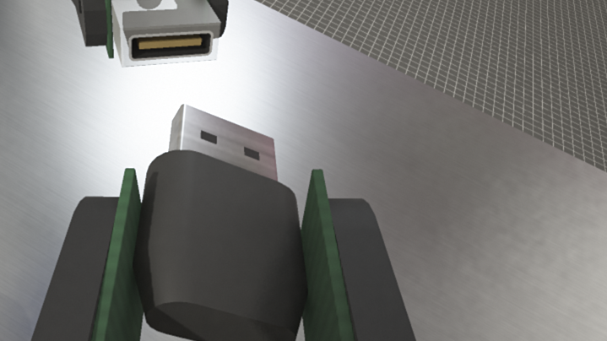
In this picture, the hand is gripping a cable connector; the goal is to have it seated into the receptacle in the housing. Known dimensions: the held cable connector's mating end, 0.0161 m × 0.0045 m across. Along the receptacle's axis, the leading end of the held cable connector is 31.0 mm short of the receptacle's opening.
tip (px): (223, 129)
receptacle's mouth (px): (171, 45)
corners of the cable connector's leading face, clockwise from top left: (182, 101), (275, 138), (260, 155), (170, 121)
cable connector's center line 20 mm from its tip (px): (222, 235)
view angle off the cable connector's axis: 42°
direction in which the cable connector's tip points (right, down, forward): [0.02, -0.70, 0.71]
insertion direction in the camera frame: [-0.27, -0.63, 0.72]
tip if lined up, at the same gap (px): (214, 140)
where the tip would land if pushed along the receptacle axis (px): (177, 36)
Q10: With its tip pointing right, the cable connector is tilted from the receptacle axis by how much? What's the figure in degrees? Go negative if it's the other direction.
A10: 17
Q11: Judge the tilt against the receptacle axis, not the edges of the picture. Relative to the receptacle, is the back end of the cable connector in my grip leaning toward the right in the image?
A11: No
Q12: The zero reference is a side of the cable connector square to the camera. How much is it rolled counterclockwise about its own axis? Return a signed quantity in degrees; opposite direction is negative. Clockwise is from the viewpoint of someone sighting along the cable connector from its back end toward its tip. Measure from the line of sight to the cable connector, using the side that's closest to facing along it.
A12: -28
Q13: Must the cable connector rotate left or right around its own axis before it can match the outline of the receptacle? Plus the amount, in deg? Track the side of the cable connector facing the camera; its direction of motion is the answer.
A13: 21° left
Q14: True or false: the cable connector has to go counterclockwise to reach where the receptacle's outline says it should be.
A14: True.
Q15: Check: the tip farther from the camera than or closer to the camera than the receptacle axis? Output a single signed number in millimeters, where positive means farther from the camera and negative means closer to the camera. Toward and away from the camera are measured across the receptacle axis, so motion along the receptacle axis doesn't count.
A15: -1.3
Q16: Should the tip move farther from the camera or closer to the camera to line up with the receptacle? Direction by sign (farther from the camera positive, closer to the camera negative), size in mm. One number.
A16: 1.3
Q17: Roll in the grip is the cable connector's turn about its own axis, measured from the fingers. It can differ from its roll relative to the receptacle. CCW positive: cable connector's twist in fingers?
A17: -28°
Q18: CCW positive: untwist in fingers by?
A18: +28°
